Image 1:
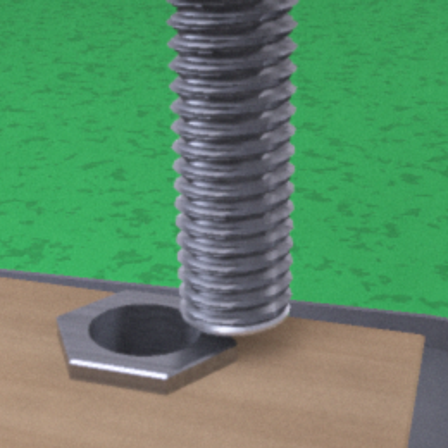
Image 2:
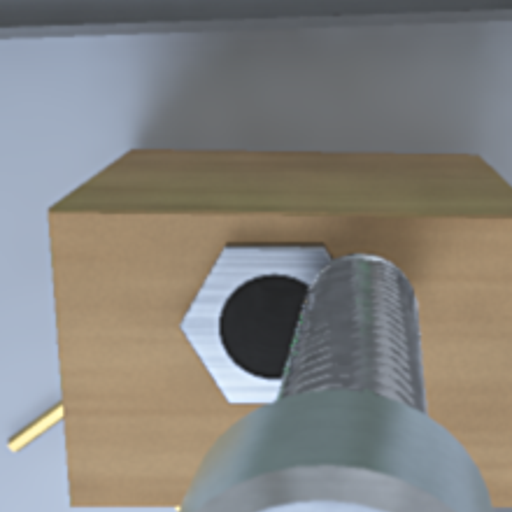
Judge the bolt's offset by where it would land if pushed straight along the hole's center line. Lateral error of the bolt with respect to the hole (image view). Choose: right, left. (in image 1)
Right
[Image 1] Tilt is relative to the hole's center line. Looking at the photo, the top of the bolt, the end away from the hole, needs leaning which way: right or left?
right
